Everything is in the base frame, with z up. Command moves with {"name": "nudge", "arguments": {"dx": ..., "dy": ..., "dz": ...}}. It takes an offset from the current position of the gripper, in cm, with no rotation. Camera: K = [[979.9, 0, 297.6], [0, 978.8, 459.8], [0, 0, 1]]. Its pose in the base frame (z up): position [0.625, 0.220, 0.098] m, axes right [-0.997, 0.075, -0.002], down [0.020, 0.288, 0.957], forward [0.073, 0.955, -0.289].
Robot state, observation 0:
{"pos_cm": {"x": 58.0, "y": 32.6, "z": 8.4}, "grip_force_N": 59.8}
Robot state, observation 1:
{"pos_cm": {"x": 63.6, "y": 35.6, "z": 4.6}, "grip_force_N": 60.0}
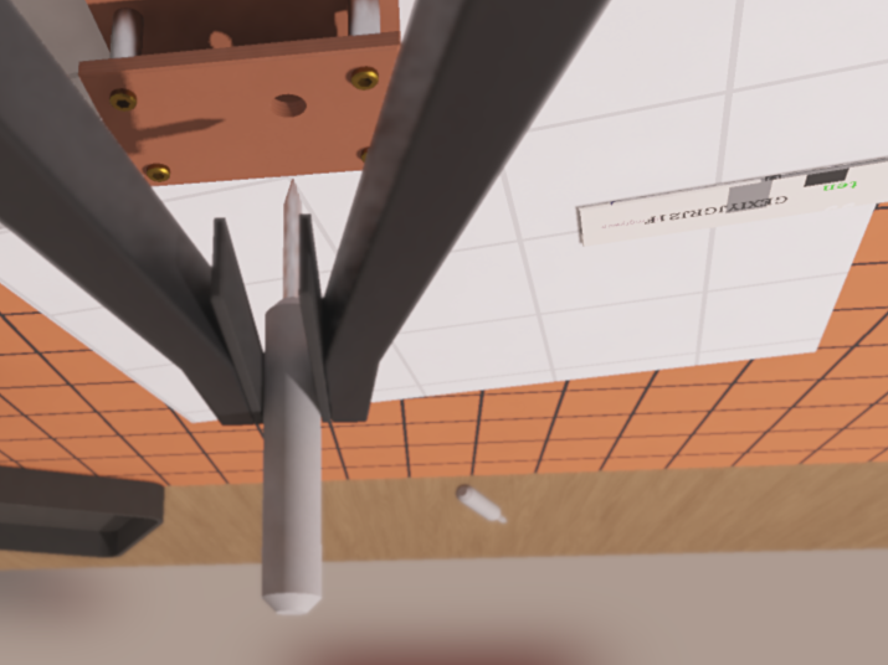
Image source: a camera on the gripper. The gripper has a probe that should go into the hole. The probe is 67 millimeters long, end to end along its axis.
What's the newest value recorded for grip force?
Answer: 60.0 N
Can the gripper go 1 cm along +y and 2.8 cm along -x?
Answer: {"name": "nudge", "arguments": {"dx": -2.8, "dy": 1.0, "dz": 0.0}}
